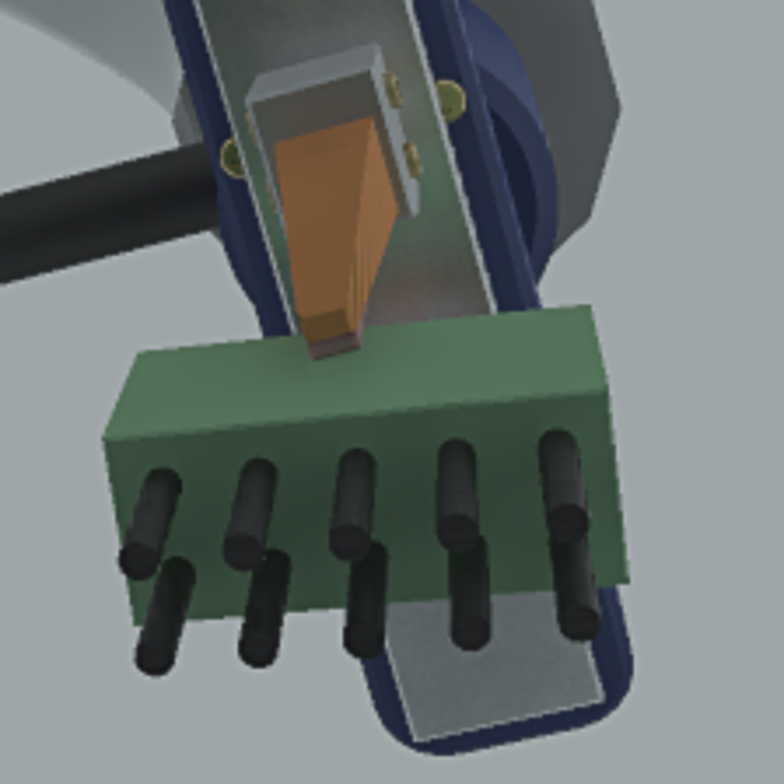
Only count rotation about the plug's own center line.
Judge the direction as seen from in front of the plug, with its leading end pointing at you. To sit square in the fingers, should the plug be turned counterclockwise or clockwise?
Counterclockwise

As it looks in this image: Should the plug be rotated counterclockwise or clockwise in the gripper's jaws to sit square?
Counterclockwise

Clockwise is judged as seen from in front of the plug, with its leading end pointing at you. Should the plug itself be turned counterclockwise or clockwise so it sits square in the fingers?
Counterclockwise
